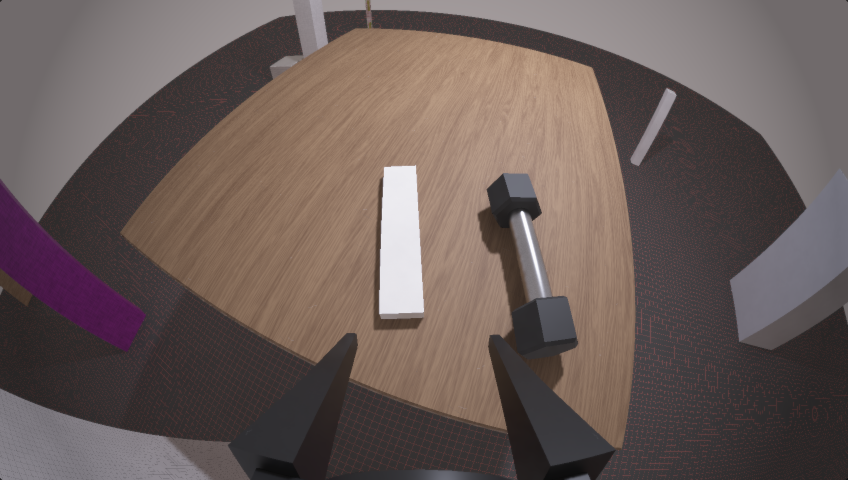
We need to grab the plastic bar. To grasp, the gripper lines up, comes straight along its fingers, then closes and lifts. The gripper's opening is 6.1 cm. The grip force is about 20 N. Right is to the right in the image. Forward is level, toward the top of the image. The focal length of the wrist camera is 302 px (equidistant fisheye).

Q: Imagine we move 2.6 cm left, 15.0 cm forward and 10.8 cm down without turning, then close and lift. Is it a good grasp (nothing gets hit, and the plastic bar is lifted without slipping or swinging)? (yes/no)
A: yes

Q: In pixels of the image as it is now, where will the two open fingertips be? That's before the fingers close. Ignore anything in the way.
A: [368, 225] and [427, 225]

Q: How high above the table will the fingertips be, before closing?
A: 0.9 cm

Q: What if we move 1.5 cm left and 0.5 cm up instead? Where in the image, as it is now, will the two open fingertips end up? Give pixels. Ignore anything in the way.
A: [322, 333] and [457, 337]

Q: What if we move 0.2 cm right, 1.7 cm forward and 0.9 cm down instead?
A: [367, 312] and [486, 313]

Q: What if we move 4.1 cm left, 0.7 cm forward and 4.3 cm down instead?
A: [308, 343] and [404, 349]

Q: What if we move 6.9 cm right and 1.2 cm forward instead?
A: [503, 315] and [607, 309]

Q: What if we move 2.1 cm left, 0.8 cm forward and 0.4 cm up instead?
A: [315, 317] and [444, 322]

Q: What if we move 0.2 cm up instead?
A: [356, 337] and [489, 339]

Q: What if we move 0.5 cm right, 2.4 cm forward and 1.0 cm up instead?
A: [368, 284] and [498, 285]
